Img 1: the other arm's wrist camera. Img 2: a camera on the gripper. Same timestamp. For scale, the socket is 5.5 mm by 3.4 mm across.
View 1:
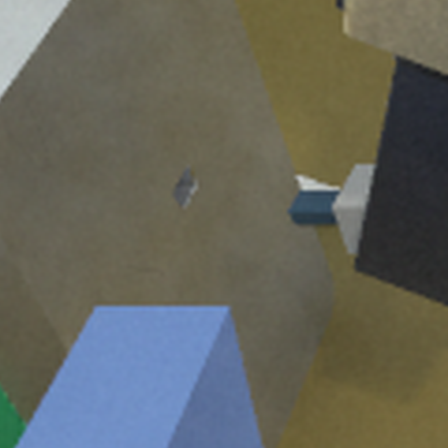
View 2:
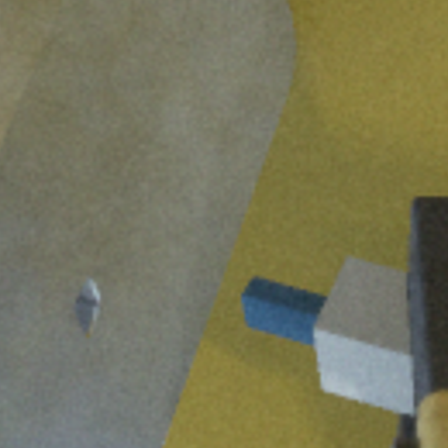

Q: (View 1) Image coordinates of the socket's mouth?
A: (185, 188)

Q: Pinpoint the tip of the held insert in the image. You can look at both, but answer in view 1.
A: (296, 208)

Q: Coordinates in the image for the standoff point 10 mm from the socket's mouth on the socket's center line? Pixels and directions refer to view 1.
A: (258, 192)

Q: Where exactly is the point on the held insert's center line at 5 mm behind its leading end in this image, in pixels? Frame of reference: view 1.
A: (332, 208)

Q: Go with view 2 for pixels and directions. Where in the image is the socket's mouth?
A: (88, 306)

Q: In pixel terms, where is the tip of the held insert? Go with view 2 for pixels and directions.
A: (249, 299)

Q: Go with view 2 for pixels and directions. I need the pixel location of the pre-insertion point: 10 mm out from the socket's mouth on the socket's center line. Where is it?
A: (195, 329)

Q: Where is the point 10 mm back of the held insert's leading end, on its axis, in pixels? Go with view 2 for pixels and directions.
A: (358, 330)

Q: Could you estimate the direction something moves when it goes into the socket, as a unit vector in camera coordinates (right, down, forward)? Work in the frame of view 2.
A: [-0.95, -0.21, 0.24]

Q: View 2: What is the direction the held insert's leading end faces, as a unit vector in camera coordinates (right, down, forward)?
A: [-0.92, -0.28, 0.27]

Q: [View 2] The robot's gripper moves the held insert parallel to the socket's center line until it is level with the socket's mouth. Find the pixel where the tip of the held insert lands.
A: (98, 268)

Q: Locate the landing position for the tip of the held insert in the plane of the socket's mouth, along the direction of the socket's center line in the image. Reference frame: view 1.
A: (196, 202)

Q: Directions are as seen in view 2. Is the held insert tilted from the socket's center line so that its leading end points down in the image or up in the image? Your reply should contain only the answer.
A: up

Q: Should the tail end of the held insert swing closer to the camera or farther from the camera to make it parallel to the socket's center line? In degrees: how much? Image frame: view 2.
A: 2 degrees farther

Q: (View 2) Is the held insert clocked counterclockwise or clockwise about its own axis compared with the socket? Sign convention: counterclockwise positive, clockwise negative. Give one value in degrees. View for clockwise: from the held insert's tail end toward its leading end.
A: -7

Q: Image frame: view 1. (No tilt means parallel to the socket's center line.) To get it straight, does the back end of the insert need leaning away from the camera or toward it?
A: Away from the camera

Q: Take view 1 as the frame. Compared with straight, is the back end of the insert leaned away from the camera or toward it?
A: Toward the camera

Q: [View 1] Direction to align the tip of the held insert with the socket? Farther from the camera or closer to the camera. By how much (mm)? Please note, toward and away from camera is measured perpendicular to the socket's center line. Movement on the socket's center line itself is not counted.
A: 3.0 mm closer

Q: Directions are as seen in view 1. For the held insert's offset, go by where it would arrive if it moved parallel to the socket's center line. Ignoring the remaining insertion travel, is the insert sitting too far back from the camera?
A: Yes.
